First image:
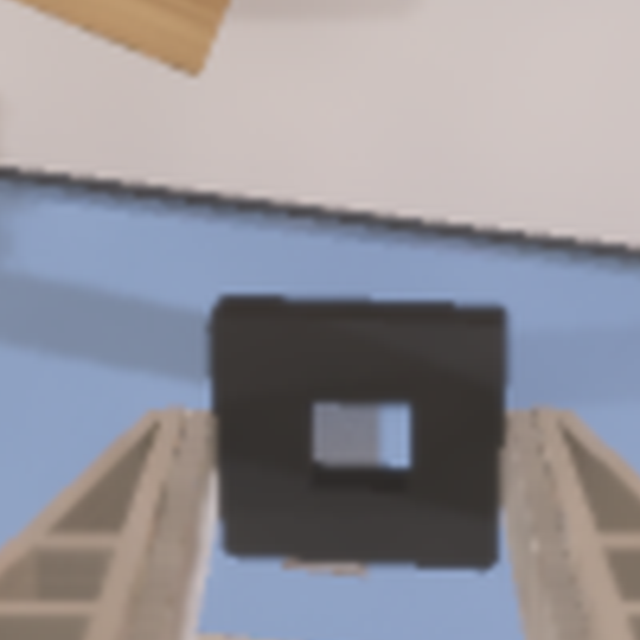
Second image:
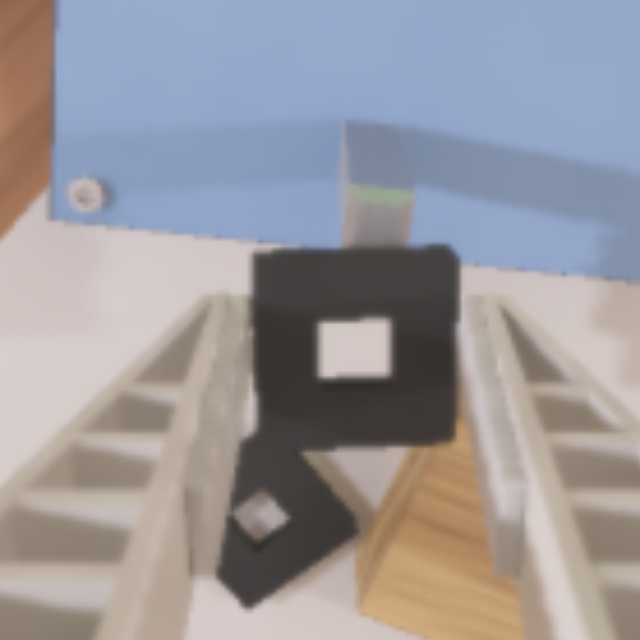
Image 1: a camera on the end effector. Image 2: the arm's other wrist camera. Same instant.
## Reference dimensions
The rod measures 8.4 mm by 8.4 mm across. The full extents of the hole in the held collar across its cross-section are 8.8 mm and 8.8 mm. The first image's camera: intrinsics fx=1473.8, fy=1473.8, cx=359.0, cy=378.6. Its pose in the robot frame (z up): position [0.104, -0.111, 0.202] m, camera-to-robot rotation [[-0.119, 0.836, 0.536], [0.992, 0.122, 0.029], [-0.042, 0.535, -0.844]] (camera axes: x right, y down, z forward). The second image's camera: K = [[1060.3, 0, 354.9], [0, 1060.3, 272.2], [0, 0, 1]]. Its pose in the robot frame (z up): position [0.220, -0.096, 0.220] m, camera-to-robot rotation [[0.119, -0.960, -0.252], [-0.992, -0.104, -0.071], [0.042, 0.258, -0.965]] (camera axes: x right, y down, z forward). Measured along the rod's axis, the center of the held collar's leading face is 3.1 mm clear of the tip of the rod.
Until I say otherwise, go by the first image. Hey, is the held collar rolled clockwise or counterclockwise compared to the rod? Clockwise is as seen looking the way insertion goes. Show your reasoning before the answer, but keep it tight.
Across its leading end, its midline runs from [222, 416] to [503, 429]
Matched to the rod, that would run from [222, 402] to [502, 444]
So it's rolled about 7° counterclockwise
=> counterclockwise

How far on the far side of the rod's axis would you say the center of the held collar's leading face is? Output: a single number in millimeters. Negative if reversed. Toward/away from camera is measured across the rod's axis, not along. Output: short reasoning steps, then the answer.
The first image: leading end at [361, 423], rod at [329, 545]
The second image: leading end at [353, 343], rod at [378, 223]
Let g be the gap along the axis, d the offset away from the first image's camera, and s the offset to the right in the first image
s ≈ 2.2 mm
In the first image it looks -11.1 mm out along the axis: 0.53 g + 0.85 d - 0.01 s = -11.1
In the second image it looks 14.5 mm out along the axis: 0.33 g - 0.92 d - 0.2 s = 14.5
Solving: g = 3.3 mm, d = -15.1 mm
=> -15.1

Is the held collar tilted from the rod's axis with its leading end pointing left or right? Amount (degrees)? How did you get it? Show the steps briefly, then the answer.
Leading end at [361, 423]
10 mm back along its center line: [351, 486]
If it were straight, that would be at [358, 478]
The difference has a component of 7.1 px left
At about 11.98 px/mm, that's 7.1 / 11.98 = 0.6 mm
Its back end leans asin(0.6 / 10) = 3° that way, so its leading end points right
=> right, 3 degrees

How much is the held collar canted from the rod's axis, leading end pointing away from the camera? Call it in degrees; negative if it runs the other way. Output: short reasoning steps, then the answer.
If it were straight, the held collar would be seen about 27° from end-on
It's seen about 33° from end-on
Its back end leans 33 - 27 = 6° away from the camera, so its leading end points toward the camera
=> -6
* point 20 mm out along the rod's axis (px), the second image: [387, 285]
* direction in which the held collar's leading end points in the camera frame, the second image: [-0.09, -0.29, 0.95]
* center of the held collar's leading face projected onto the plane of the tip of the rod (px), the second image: [353, 332]
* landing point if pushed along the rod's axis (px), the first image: [362, 407]
